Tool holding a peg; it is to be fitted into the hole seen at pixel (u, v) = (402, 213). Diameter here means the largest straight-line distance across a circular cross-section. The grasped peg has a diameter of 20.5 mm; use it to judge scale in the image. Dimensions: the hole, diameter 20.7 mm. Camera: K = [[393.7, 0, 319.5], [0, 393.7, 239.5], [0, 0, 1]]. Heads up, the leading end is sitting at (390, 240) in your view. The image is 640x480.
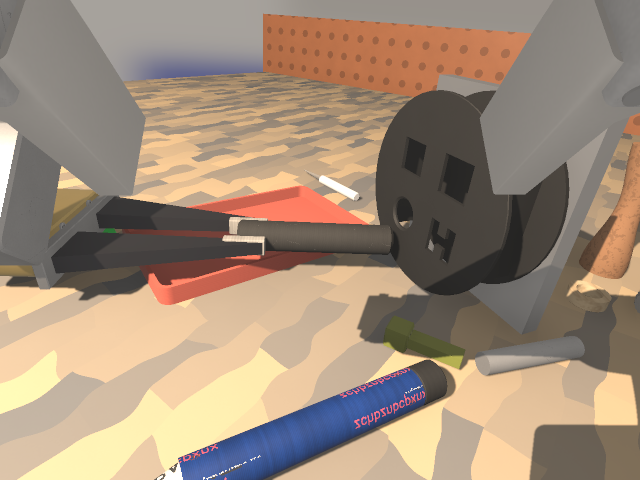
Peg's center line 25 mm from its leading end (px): (354, 238)
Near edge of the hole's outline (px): (411, 211)
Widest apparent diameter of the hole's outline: 31 px
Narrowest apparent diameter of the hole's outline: 17 px
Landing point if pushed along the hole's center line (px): (398, 238)

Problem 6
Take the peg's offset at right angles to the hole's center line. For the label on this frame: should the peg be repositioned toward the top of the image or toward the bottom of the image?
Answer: Top

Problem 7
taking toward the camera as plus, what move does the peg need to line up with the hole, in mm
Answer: +9.1 mm

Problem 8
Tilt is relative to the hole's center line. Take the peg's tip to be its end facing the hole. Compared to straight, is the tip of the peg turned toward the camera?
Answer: Yes

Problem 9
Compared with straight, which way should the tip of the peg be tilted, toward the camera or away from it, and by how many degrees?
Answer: Away from the camera, 17.4°

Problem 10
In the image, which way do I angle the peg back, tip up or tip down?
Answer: Tip up

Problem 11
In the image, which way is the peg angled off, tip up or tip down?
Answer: Tip down
